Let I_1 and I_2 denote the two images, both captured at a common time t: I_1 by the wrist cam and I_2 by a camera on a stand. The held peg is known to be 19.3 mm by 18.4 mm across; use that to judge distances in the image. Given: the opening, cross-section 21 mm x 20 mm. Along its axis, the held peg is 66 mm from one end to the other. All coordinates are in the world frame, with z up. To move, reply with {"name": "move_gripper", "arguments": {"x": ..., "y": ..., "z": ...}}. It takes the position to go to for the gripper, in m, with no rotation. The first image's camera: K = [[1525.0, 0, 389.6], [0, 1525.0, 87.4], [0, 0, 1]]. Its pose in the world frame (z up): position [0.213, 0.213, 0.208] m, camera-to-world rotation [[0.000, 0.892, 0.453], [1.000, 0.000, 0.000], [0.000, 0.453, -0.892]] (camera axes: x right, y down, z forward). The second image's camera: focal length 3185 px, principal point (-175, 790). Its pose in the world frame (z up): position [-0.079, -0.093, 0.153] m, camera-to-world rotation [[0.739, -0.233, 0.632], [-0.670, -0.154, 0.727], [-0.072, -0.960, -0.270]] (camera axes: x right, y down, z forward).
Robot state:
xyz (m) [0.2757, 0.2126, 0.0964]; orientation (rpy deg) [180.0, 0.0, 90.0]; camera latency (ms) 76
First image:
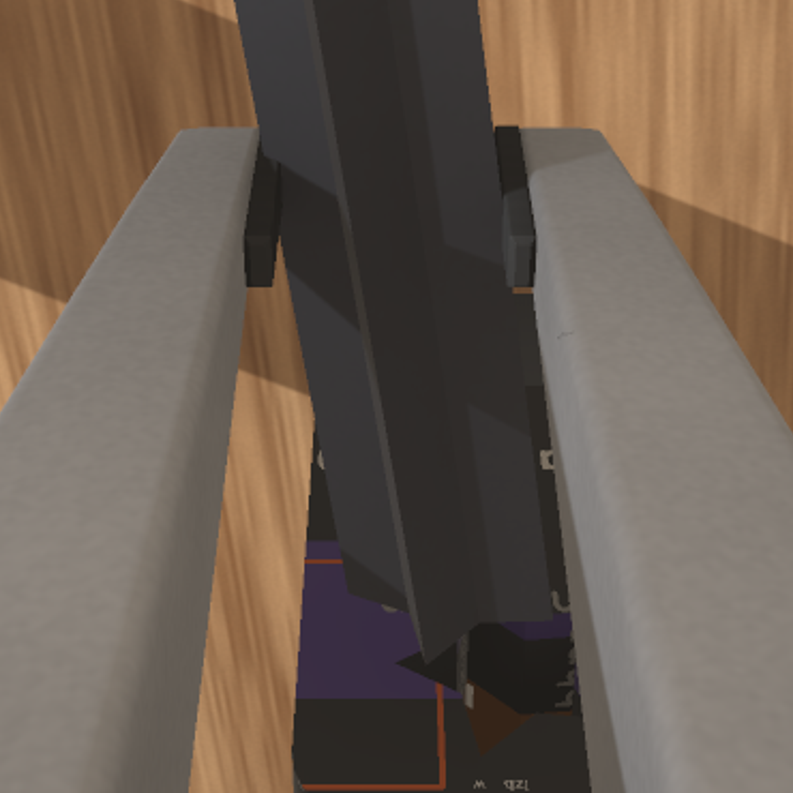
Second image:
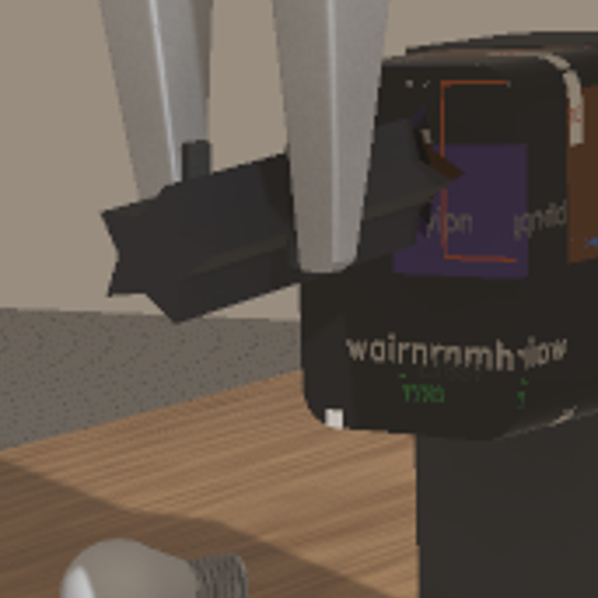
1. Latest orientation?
[180.0, 0.0, 90.0]
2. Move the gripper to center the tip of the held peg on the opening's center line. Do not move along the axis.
{"name": "move_gripper", "arguments": {"x": 0.2757, "y": 0.2178, "z": 0.0967}}
